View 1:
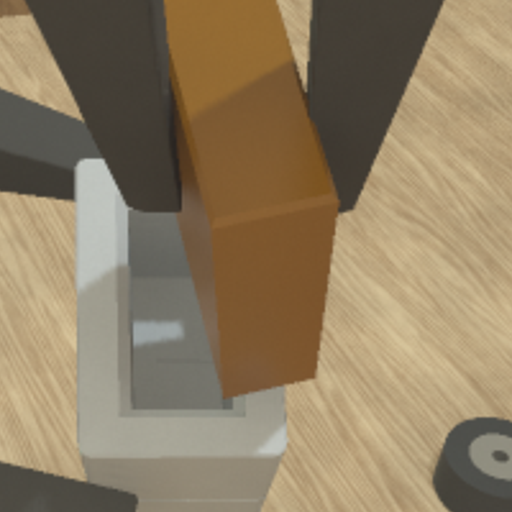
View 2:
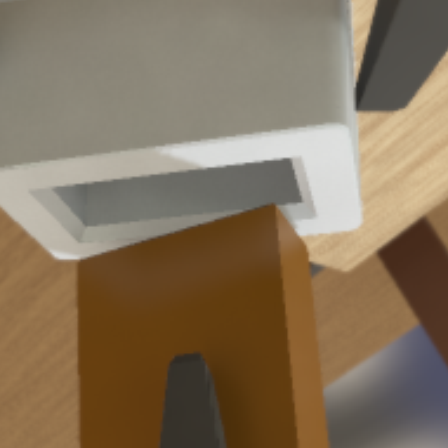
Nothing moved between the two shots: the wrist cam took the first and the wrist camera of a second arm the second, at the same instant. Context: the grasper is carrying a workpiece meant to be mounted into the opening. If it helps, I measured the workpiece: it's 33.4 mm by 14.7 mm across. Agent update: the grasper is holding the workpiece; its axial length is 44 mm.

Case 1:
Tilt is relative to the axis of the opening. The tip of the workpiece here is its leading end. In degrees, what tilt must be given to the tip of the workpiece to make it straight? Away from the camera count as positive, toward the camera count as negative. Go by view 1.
+3°
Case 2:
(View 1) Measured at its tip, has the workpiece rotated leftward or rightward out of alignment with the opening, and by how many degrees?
Rightward, 6°
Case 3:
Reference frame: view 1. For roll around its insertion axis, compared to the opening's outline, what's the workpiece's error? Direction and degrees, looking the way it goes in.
Counterclockwise 11°
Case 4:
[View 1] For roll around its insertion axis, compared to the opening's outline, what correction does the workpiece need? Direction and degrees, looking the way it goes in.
Clockwise 11°
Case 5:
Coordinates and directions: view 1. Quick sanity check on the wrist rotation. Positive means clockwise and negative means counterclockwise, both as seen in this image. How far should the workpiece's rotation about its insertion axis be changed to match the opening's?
11°
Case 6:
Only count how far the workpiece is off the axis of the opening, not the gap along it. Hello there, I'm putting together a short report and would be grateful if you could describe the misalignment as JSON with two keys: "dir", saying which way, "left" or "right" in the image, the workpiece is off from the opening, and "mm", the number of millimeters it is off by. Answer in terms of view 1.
{"dir": "right", "mm": 10.2}
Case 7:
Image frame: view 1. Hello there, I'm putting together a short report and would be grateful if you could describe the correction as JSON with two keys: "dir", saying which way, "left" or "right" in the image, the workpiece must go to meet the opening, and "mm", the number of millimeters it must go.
{"dir": "left", "mm": 10.2}
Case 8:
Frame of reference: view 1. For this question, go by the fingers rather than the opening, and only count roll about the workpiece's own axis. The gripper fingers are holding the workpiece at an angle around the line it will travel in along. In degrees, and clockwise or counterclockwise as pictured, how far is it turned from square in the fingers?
15 degrees, counterclockwise
